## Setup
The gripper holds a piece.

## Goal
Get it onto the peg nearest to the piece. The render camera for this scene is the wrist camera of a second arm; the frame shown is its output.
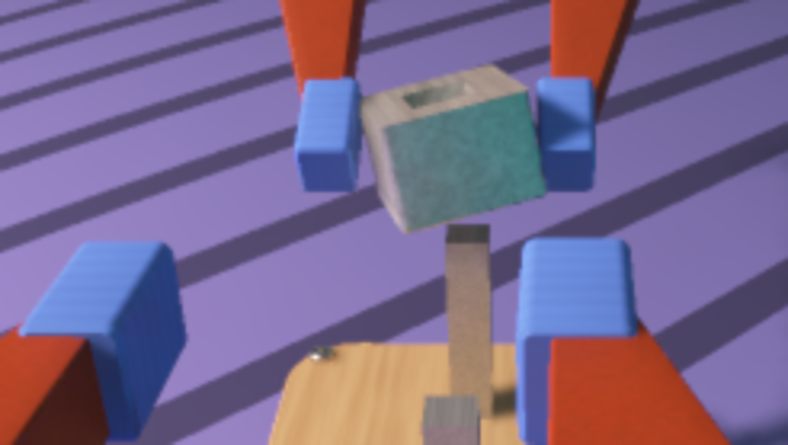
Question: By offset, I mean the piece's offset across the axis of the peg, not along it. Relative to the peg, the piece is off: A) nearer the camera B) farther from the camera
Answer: A
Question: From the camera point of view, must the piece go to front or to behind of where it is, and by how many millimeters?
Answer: To behind, 8.0 mm
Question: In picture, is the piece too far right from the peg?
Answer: No
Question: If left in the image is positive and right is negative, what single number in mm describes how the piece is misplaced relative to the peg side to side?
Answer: +1.0 mm
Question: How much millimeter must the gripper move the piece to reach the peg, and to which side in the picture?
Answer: 1.0 mm to the right
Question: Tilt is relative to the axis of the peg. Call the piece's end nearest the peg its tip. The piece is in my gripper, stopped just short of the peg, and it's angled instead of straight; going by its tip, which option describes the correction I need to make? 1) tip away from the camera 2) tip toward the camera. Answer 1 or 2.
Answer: 1
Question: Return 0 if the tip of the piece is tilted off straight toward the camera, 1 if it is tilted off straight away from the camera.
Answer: 0
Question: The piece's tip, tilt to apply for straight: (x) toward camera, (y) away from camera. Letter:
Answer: y
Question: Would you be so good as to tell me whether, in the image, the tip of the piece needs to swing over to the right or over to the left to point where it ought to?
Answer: It needs to swing 10° over to the left.
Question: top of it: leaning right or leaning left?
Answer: left
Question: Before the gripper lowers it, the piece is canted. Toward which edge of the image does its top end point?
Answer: Left
